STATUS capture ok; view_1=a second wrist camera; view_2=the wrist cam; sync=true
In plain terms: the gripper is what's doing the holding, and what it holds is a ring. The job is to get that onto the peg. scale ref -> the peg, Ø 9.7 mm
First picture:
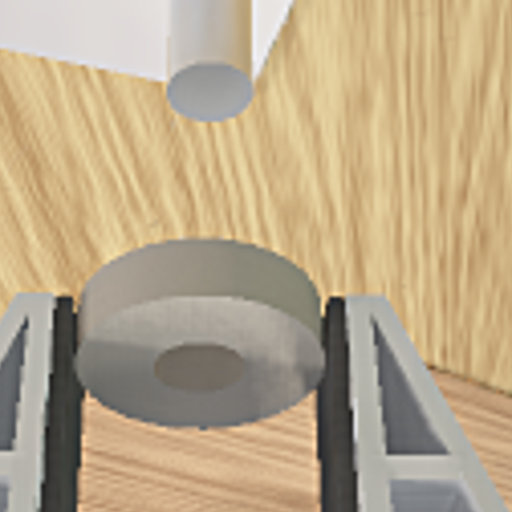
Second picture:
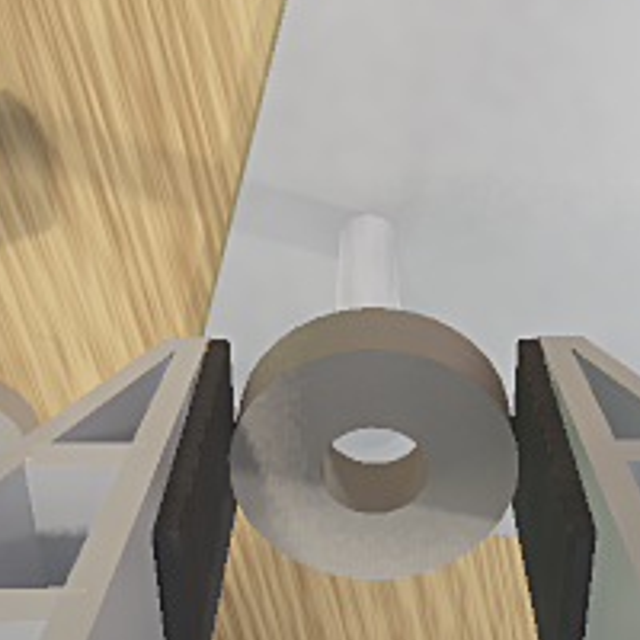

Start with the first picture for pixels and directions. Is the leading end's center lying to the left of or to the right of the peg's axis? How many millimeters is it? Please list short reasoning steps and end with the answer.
Leading end at (199, 310), peg at (209, 93)
Gap along the axis ≈ 20.4 mm
Pushed straight on, it lands at (200, 168)
Its miss has a component of 9.3 px left
Scale that way ≈ 8.64 px/mm
Offset = 9.3 / 8.64 = 1.1 mm
So: Left, 1.1 mm
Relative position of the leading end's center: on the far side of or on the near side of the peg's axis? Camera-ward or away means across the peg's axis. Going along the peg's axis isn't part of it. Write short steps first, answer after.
The first picture: leading end at (199, 310), peg at (209, 93)
The second picture: leading end at (374, 422), peg at (366, 417)
Let g be the gap along the axis, d the offset away from the first picture's camera, and s the offset to the right in the first picture
s ≈ -1.1 mm
In the first picture it looks 23.9 mm out along the axis: 0.74 g + 0.68 d = 23.9
In the second picture it looks 0.6 mm out along the axis: 0.56 g - 0.83 d + 0.01 s = 0.6
Solving: g = 20.4 mm, d = 13.0 mm
So: Far side
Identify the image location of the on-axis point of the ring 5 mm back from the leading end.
(199, 348)
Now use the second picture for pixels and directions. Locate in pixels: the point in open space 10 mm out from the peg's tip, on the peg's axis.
(365, 466)
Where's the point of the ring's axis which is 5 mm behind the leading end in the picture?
(374, 454)
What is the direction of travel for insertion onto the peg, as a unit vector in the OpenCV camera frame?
[-0.01, -0.42, 0.91]
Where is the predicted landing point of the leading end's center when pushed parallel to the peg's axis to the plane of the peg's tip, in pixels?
(374, 324)
